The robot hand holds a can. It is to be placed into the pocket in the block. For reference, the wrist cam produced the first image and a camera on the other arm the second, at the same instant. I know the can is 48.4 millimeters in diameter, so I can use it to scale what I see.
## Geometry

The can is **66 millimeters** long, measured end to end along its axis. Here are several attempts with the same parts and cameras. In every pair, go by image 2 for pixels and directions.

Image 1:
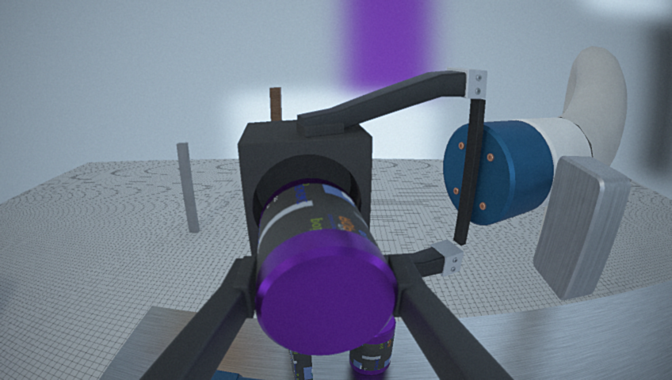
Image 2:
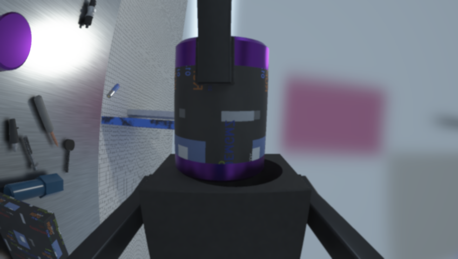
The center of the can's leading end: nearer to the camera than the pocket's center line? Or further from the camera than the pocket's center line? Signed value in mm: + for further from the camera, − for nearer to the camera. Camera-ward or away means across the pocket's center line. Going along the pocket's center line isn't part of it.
0
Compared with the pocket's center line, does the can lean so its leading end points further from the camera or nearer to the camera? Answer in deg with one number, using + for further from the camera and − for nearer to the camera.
+1
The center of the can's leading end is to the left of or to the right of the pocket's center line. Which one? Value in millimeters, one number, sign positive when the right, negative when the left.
-8
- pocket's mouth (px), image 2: (234, 168)

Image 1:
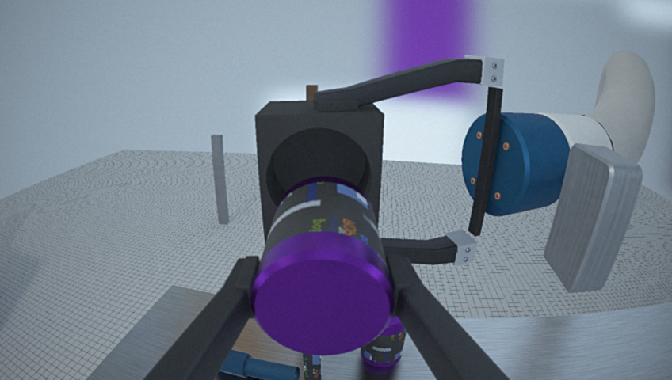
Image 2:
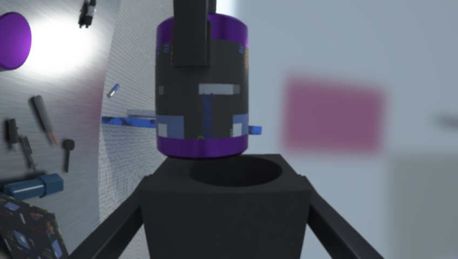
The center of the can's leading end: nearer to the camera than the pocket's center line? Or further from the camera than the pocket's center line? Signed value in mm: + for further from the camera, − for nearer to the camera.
-2
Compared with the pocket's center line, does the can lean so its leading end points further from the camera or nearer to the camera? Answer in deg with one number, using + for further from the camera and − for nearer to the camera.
-2
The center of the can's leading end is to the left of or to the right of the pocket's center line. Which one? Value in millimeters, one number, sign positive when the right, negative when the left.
-17
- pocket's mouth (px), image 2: (234, 168)

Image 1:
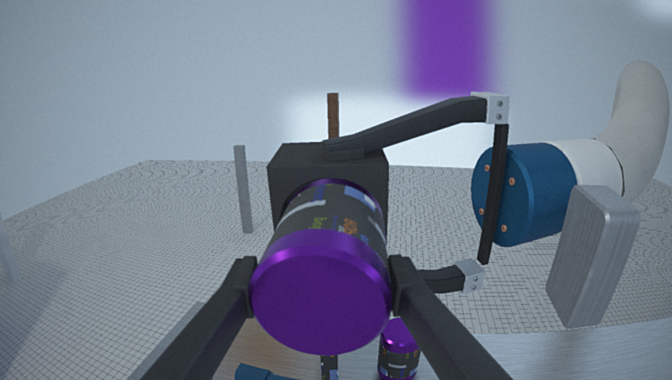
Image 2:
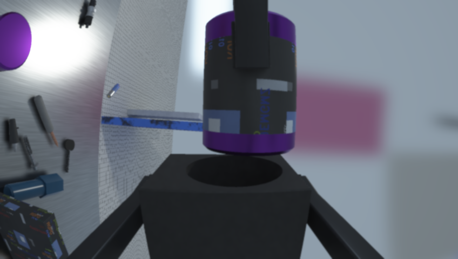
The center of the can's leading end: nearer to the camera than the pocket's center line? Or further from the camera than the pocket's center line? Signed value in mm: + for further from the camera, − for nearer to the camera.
-3
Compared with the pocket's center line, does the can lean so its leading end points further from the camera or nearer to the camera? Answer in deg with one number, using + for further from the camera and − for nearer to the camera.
-4
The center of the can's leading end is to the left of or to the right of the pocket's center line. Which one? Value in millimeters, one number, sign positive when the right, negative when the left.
+8
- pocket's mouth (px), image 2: (234, 168)

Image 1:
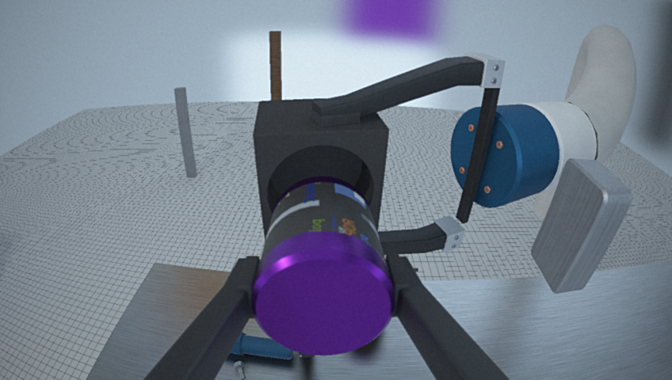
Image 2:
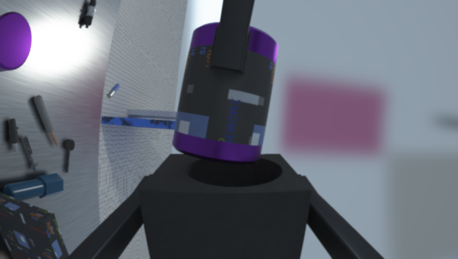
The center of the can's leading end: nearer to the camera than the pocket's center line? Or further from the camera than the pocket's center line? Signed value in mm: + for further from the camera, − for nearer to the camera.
0
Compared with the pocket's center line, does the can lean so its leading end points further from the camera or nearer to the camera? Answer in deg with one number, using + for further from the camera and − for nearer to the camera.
-6
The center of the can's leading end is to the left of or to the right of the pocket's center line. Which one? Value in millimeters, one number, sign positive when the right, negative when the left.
-10
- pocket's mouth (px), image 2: (234, 168)
